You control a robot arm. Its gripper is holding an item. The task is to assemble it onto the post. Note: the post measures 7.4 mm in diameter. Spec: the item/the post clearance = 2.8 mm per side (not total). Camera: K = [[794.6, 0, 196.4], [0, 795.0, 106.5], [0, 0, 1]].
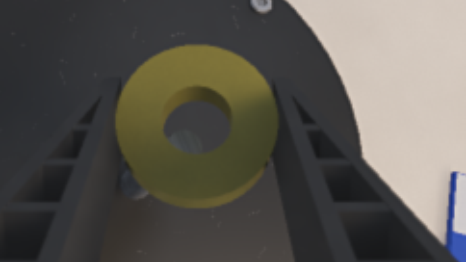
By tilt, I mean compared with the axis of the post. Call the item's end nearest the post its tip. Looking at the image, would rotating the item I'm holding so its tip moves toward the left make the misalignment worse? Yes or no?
No
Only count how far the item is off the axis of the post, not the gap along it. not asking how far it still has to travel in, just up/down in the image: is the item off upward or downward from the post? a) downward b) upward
b
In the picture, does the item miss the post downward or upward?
It misses upward in the picture.
